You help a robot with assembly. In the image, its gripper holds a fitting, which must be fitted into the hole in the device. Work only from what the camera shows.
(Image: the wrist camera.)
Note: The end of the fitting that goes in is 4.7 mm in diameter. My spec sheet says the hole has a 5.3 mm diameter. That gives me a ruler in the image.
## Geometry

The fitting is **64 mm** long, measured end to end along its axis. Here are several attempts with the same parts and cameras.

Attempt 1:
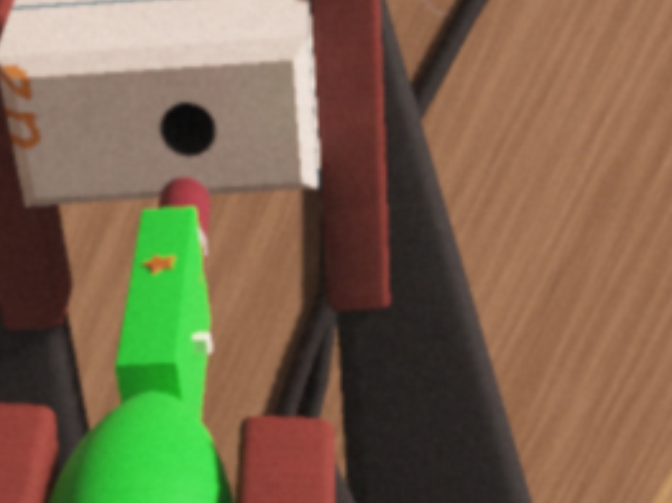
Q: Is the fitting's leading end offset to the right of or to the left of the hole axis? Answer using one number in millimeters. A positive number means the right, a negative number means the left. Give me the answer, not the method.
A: 0.5
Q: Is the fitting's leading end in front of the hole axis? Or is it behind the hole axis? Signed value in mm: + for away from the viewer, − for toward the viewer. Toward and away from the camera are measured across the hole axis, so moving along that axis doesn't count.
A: 3.5
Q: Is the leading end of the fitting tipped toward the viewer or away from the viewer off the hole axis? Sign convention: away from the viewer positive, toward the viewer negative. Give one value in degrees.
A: 0

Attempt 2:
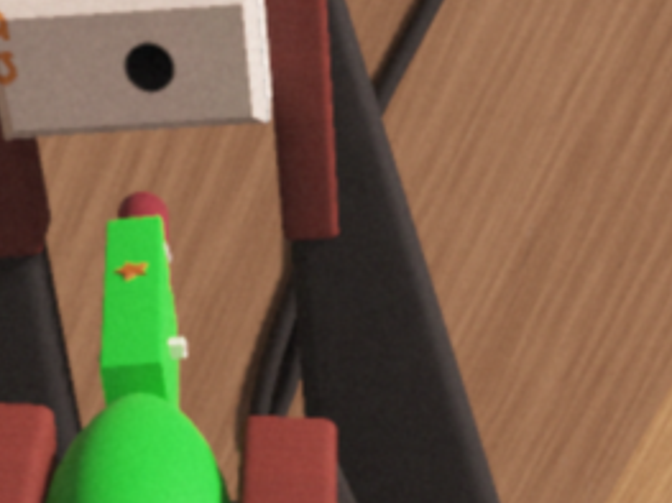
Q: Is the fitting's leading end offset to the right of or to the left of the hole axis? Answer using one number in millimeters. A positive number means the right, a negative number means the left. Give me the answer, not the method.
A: 1.9
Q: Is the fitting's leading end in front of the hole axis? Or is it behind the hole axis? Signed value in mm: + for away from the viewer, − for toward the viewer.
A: 1.8
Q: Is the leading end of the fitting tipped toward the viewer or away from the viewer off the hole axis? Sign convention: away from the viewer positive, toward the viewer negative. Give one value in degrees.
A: 3

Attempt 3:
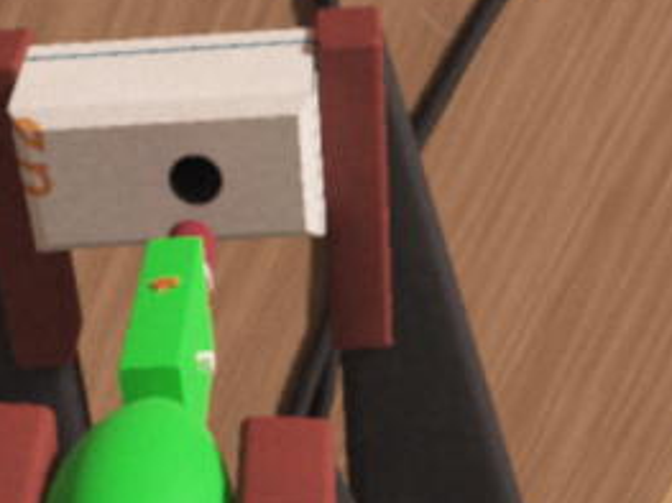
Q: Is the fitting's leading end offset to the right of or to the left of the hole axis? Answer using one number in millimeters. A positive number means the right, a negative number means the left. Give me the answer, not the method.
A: 0.3
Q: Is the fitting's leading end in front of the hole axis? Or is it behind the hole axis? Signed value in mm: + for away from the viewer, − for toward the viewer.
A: 2.3
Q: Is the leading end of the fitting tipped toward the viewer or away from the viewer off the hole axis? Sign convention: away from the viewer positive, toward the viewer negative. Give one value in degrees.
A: 6

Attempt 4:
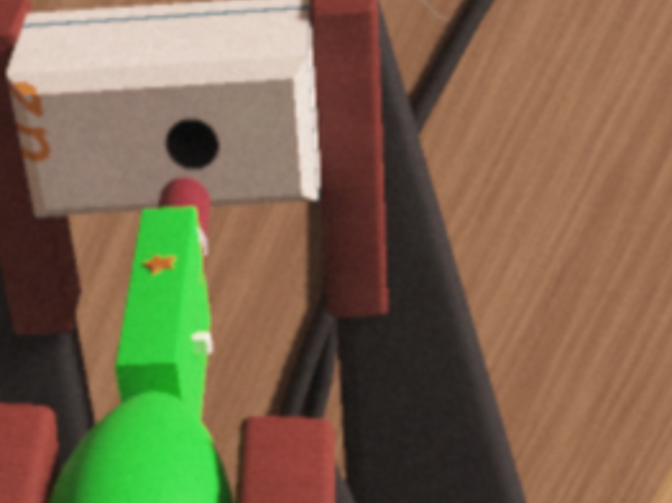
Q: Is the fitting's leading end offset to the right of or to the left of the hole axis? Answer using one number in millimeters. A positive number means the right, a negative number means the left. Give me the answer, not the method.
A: 0.0
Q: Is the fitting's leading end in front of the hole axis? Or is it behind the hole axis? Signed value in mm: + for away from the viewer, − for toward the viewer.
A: 0.0
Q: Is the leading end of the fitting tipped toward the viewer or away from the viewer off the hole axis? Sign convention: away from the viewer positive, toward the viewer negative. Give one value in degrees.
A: 0
